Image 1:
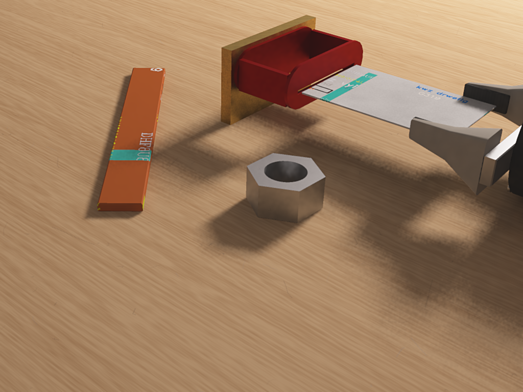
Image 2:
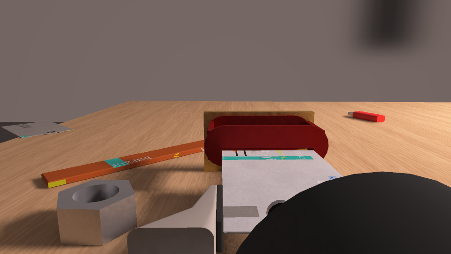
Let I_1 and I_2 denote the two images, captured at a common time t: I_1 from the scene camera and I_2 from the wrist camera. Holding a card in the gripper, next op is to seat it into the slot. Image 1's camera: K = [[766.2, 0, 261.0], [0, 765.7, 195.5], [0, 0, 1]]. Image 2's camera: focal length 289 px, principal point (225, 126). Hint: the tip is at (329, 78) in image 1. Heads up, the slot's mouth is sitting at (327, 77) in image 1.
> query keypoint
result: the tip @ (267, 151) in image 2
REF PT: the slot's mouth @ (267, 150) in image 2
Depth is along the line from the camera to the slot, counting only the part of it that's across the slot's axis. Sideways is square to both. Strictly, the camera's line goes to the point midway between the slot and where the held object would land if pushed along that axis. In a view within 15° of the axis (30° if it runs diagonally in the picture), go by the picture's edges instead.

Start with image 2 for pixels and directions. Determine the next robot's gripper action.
It's lined up and straight, so push it straight in.
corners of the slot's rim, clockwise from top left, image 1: (298, 90), (353, 63), (353, 66), (298, 93)
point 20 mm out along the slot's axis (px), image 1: (357, 87)
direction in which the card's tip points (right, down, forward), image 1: [-0.78, -0.34, 0.52]
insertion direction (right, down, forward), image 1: [-0.78, -0.34, 0.52]
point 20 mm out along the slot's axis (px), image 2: (273, 161)
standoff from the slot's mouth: 2 mm
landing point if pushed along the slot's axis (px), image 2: (267, 150)
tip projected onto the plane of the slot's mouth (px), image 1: (327, 77)
